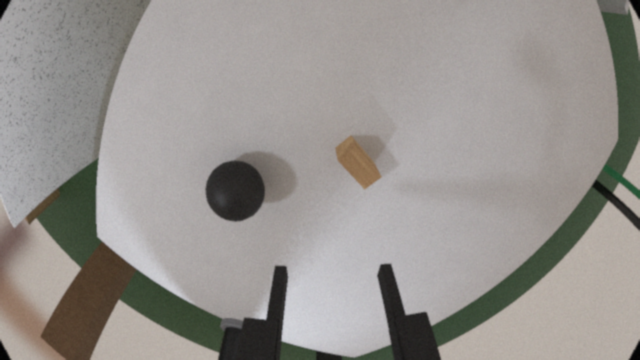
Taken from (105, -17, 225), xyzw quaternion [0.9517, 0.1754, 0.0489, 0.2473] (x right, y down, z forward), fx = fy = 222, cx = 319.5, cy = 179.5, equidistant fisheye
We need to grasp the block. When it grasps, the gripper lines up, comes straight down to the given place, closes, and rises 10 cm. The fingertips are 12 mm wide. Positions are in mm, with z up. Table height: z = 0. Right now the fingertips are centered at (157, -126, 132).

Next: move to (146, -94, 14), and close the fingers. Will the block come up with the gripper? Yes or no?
No

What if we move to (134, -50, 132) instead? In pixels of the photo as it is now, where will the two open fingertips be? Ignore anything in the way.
(286, 161) and (413, 162)

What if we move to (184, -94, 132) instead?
(344, 250) and (434, 243)
